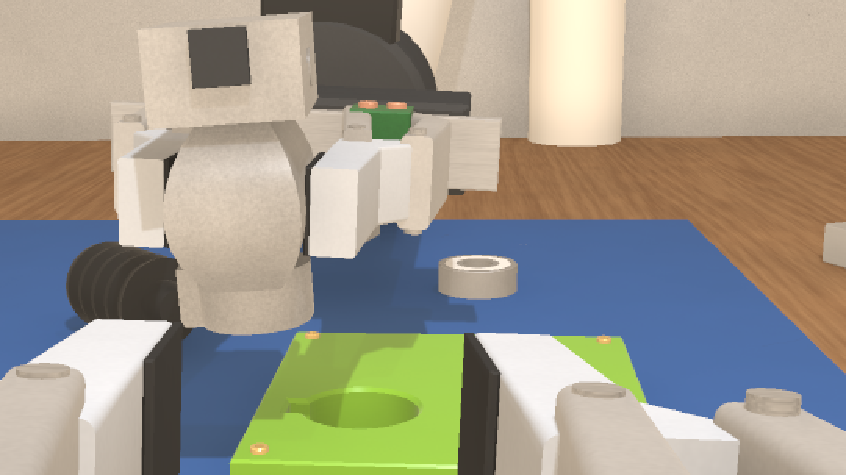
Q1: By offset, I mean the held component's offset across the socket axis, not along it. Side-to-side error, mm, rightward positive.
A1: -23.4 mm
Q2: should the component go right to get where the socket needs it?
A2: yes
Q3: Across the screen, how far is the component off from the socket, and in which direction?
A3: 23.4 mm to the left
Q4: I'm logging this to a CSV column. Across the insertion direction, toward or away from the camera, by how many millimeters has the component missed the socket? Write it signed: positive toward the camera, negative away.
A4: 5.6
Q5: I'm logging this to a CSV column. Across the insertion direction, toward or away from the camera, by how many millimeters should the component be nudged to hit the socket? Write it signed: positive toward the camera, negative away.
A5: -5.6
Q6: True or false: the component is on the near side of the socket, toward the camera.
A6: True
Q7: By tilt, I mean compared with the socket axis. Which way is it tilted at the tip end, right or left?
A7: right
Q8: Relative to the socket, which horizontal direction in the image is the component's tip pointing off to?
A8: Right
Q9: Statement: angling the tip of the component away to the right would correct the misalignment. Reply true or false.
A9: false
